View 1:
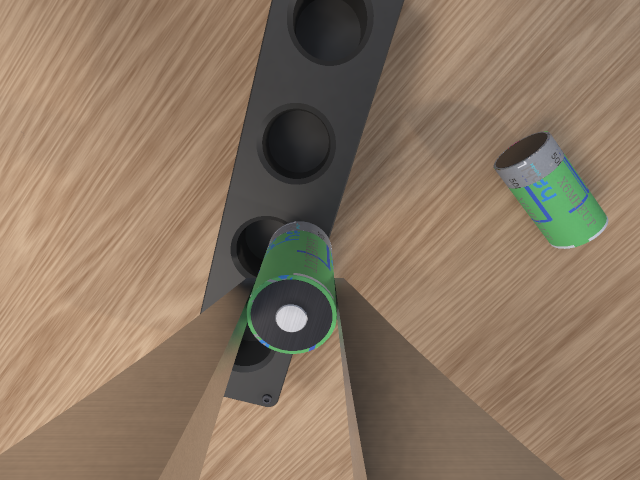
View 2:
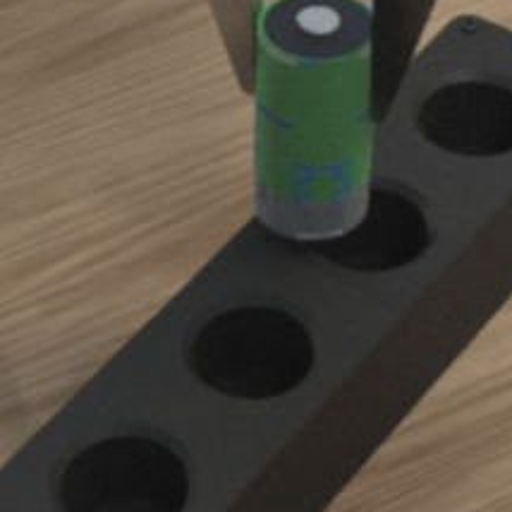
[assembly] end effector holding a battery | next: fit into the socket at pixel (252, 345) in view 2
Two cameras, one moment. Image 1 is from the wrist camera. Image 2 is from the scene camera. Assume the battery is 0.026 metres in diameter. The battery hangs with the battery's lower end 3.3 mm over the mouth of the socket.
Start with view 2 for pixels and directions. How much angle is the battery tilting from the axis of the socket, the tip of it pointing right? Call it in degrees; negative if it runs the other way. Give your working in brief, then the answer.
Tip at (310, 202)
50 mm back along its center line: (318, 23)
If it were straight, that would be at (311, 31)
The difference has a component of 7.1 px right
At about 4.77 px/mm, that's 7.1 / 4.77 = 1.5 mm
Its rear end leans asin(1.5 / 50) = 2° that way, so its tip points left
So: -2

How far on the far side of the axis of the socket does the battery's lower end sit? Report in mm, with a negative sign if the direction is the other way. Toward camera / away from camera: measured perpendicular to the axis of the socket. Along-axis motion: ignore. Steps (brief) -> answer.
Tip at (310, 202), socket at (252, 345)
Gap along the axis ≈ 3.3 mm
Pushed straight in, it lands at (309, 213)
Its miss has a component of 131.8 px away from the camera
Scale that way ≈ 3.28 px/mm
Offset = 131.8 / 3.28 = 40.2 mm
So: 40.2

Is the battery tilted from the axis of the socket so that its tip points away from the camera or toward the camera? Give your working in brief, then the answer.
Tip at (310, 202)
50 mm back along its center line: (318, 23)
If it were straight, that would be at (311, 31)
The difference has a component of 8.1 px away from the camera
At about 3.1 px/mm, that's 8.1 / 3.1 = 2.6 mm
Its rear end leans asin(2.6 / 50) = 3° that way, so its tip points toward the camera
So: Toward

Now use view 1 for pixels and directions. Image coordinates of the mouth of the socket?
(296, 144)

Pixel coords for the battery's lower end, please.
(300, 251)

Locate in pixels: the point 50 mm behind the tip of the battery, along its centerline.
(291, 316)

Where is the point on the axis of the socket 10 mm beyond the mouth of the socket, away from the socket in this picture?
(294, 146)

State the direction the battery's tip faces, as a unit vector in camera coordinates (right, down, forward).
[0.01, -0.34, 0.94]

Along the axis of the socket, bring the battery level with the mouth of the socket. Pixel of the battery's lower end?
(300, 248)
